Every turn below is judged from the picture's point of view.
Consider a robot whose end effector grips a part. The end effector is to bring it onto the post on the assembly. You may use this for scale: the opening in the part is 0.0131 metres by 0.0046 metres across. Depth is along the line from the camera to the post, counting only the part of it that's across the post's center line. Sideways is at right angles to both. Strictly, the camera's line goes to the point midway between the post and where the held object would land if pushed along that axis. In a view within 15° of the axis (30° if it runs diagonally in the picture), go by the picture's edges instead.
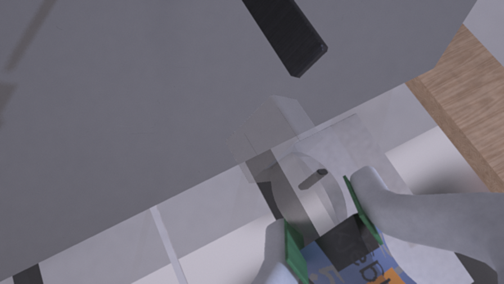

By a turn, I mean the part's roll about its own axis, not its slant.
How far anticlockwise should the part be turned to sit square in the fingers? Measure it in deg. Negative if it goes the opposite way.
-17.5
